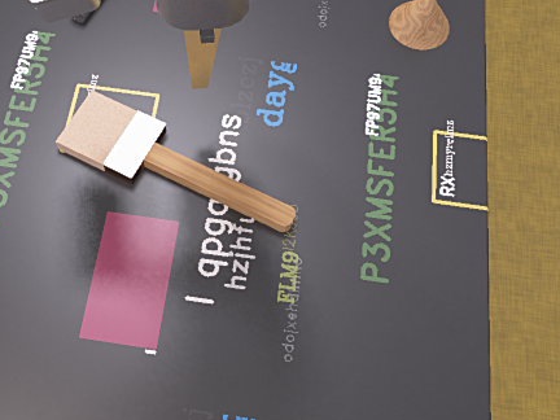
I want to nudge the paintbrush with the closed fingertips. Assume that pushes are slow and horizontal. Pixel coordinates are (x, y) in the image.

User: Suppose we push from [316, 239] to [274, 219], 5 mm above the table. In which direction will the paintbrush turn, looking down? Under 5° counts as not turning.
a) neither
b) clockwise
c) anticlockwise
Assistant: a
